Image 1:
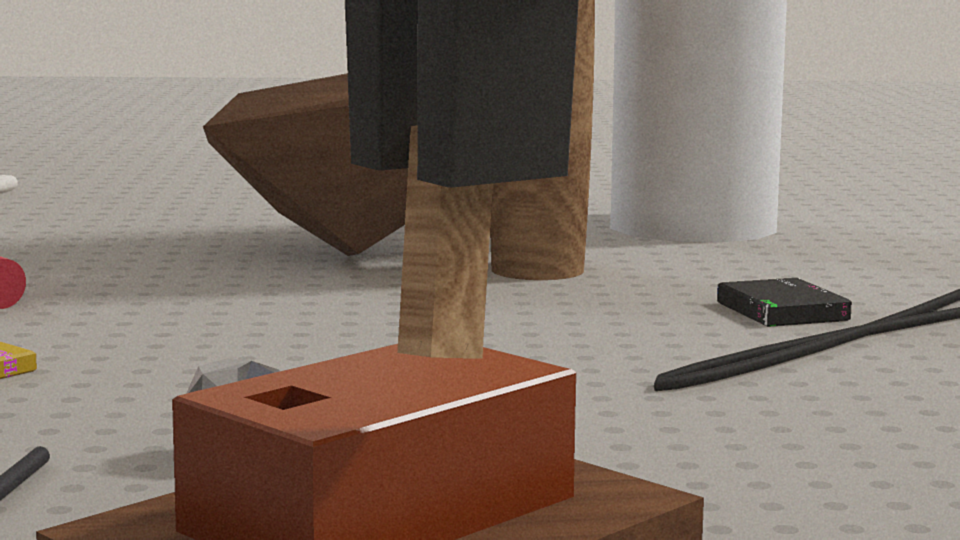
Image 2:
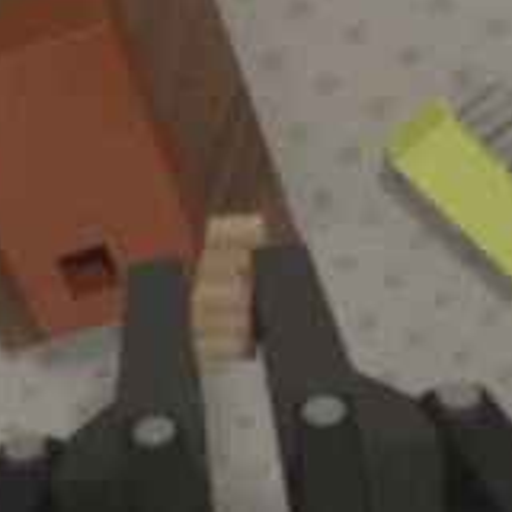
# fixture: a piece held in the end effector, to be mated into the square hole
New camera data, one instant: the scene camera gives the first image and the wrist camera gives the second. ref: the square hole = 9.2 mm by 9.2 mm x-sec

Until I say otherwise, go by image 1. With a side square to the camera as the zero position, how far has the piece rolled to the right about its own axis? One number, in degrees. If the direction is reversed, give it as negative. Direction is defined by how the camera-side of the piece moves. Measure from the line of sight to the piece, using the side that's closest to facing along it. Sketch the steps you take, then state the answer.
Across its tip, its midline runs from [413, 355] to [464, 356]
Square to the camera, that would run from [408, 354] to [470, 357]
So it's rolled about 34° to the right
So: 34

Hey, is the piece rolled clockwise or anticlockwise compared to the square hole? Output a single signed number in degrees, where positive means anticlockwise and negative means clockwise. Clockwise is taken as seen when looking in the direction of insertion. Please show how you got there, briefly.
Across its tip, its midline runs from [413, 355] to [464, 356]
Matched to the square hole, that would run from [417, 355] to [461, 356]
So it's rolled about 11° clockwise
So: -11

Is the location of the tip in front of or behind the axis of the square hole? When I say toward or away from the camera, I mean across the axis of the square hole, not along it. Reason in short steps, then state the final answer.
Image 1: tip at [439, 355], square hole at [287, 397]
Image 2: tip at [239, 240], square hole at [89, 272]
Let g be the gap along the axis, d the offset away from image 1's camera, and s the offset to the right in image 1
s ≈ 21.5 mm
In image 1 it looks 5.2 mm out along the axis: 0.96 g + 0.28 d - 0.01 s = 5.2
In image 2 it looks 23.9 mm across the axis (right is positive): -0.93 d + 0.36 s = 23.9
Solving: g = 10.7 mm, d = -17.4 mm
So: in front

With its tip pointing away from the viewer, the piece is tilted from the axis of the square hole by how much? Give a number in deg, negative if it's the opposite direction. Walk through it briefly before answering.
If it were straight, the piece would be seen about 75° from end-on
It's seen about 87° from end-on
Its back end leans 87 - 75 = 12° away from the viewer, so its tip points toward the viewer
So: -12
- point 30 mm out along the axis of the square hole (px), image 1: [284, 195]
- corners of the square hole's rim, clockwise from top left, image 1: [243, 397], [291, 385], [331, 397], [283, 410]
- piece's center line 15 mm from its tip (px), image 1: [446, 246]
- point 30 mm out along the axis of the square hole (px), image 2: [88, 384]
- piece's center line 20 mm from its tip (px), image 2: [229, 298]
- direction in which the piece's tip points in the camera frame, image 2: [0.16, -0.38, 0.91]
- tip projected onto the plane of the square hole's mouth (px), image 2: [233, 204]
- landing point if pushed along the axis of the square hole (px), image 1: [439, 430]

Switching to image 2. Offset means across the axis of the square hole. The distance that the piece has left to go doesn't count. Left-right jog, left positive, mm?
25.1 mm

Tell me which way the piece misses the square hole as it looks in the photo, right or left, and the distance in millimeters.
Right, 25.1 millimeters
